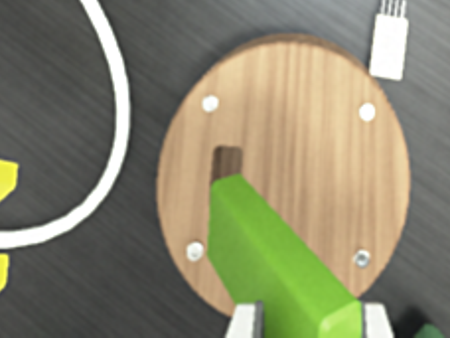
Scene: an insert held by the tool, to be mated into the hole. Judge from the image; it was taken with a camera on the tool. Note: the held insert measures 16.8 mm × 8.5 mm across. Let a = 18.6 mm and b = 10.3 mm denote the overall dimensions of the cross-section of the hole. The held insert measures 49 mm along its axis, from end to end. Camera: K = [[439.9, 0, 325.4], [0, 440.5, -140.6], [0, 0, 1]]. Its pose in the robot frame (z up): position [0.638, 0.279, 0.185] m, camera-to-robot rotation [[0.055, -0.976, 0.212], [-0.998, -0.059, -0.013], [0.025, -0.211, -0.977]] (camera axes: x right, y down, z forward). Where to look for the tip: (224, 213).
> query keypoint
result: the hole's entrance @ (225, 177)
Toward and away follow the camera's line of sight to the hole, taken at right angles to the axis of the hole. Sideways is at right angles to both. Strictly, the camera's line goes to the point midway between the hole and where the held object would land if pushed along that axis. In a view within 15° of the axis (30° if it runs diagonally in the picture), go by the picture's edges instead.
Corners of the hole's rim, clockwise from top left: (213, 145), (244, 146), (238, 210), (207, 208)

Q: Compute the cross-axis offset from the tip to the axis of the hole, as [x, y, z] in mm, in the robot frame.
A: [-10.0, 6.5, 0.0]
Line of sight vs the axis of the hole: 25°
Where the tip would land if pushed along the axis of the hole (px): (248, 144)
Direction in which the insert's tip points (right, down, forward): [-0.57, 0.13, 0.81]

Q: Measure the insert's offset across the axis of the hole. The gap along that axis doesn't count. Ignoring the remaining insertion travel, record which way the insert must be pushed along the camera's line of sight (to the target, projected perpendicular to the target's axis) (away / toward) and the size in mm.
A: Away, 11.5 mm

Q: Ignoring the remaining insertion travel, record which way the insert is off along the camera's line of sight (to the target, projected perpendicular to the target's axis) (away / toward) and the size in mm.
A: Toward, 11.5 mm

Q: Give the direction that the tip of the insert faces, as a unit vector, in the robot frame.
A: [0.01, 0.55, -0.83]

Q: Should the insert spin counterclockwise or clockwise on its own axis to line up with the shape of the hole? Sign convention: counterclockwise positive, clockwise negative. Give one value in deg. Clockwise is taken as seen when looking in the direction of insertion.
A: -2
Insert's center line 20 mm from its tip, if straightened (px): (204, 270)

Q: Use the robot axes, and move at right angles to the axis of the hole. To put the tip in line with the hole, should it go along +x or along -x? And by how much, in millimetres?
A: -x, 10.0 mm
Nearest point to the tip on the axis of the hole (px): (192, 259)

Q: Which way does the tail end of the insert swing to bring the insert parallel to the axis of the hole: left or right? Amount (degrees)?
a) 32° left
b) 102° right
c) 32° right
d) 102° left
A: a
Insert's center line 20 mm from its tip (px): (260, 263)
